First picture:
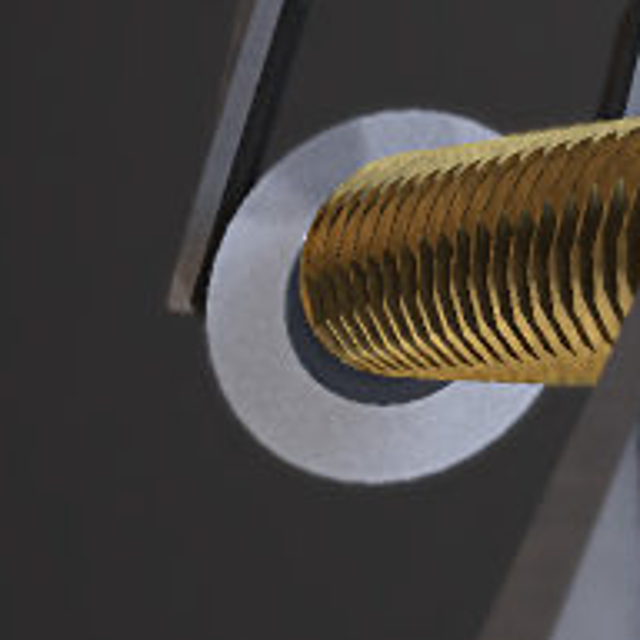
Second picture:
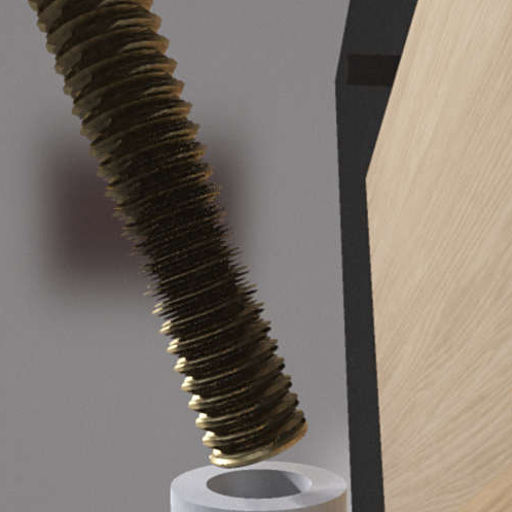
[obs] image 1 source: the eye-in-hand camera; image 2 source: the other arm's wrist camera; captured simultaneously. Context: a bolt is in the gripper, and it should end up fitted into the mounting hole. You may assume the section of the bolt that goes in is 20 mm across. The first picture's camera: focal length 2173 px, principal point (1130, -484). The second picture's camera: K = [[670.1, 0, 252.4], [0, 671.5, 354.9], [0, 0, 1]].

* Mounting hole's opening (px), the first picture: (396, 291)
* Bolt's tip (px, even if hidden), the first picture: (401, 263)
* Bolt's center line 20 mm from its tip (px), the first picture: (490, 258)
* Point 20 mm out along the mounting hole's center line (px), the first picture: (401, 295)
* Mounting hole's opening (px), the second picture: (258, 482)
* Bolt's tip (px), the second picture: (260, 445)
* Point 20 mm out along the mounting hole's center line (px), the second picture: (257, 379)
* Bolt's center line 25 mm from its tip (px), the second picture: (213, 320)
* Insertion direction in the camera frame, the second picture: [0.01, 1.00, 0.09]
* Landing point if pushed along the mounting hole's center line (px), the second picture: (261, 486)
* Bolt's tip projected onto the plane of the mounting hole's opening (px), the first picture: (399, 263)
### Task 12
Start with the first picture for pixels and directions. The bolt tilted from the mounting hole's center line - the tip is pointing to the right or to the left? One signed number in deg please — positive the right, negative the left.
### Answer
-20
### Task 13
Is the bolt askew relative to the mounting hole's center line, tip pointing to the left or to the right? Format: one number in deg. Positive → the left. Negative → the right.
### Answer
20
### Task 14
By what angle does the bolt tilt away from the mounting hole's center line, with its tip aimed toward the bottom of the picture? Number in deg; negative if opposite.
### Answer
1
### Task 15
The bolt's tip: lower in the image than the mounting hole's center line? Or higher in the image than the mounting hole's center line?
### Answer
Higher
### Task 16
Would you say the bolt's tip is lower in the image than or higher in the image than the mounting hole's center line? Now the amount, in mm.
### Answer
2.6 mm higher
